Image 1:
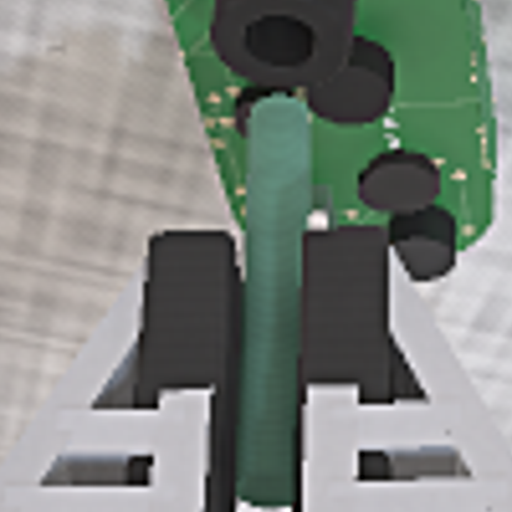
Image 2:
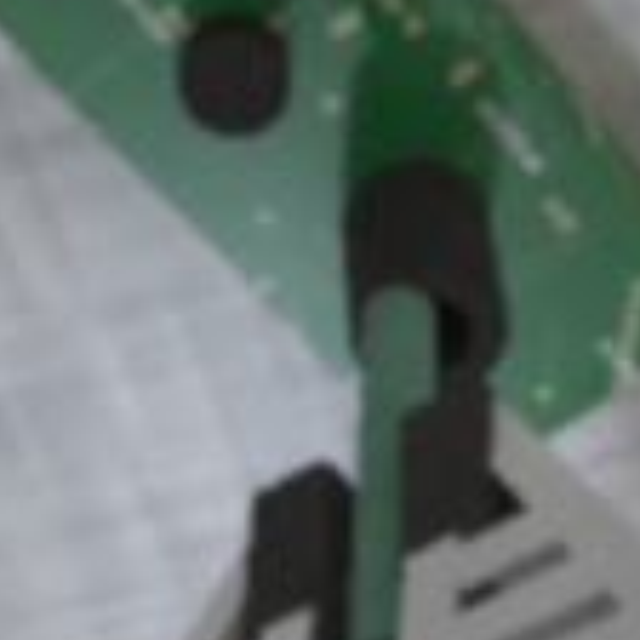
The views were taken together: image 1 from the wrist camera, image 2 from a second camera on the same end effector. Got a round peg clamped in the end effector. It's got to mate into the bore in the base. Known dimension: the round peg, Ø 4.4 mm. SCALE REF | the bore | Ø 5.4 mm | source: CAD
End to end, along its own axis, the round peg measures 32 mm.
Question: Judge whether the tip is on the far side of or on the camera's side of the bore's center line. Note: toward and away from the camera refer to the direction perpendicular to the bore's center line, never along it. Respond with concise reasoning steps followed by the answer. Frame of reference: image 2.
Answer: Image 2: tip at (398, 318), bore at (429, 336)
Image 1: tip at (280, 115), bore at (280, 43)
Let g be the gap along the axis, d the offset away from image 2's camera, and s the offset to the right in image 2
s ≈ -1.9 mm
In image 2 it looks -1.3 mm out along the axis: 0.54 g + 0.84 d + 0.01 s = -1.3
In image 1 it looks 5.2 mm out along the axis: 0.72 g - 0.67 d - 0.2 s = 5.2
Solving: g = 3.3 mm, d = -3.6 mm
Answer: camera's side
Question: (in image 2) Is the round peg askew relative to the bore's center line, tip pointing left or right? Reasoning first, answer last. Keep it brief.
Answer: Tip at (398, 318)
20 mm back along its center line: (395, 524)
If it were straight, that would be at (418, 513)
The difference has a component of 25.1 px left
At about 18.15 px/mm, that's 25.1 / 18.15 = 1.4 mm
Its rear end leans asin(1.4 / 20) = 4° that way, so its tip points right
Answer: right
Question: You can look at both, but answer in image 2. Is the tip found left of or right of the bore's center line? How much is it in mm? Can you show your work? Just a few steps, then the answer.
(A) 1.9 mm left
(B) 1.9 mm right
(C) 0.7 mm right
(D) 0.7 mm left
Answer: Tip at (398, 318), bore at (429, 336)
Gap along the axis ≈ 3.3 mm
Pushed straight in, it lands at (395, 290)
Its miss has a component of 29.3 px left
Scale that way ≈ 15.71 px/mm
Offset = 29.3 / 15.71 = 1.9 mm
Answer: A
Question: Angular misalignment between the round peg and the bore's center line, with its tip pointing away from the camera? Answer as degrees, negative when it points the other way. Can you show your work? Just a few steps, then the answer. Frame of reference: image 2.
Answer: If it were straight, the round peg would be seen about 32° from end-on
It's seen about 34° from end-on
Its rear end leans 34 - 32 = 2° away from the camera, so its tip points towards the camera
Answer: -2
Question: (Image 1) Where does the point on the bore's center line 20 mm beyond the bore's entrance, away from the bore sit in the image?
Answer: (250, 260)
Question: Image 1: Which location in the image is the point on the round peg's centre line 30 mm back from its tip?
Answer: (270, 468)
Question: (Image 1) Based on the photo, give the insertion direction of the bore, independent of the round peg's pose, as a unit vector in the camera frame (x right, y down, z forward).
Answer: [0.05, -0.79, 0.61]
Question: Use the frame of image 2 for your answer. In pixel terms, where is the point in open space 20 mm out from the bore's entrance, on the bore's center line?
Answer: (453, 525)
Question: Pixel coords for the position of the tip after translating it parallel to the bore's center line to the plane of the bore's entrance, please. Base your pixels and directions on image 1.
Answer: (284, 82)
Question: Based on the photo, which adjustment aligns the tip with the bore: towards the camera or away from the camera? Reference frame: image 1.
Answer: towards
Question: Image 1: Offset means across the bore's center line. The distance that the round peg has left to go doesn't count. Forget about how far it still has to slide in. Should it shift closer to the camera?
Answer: Yes
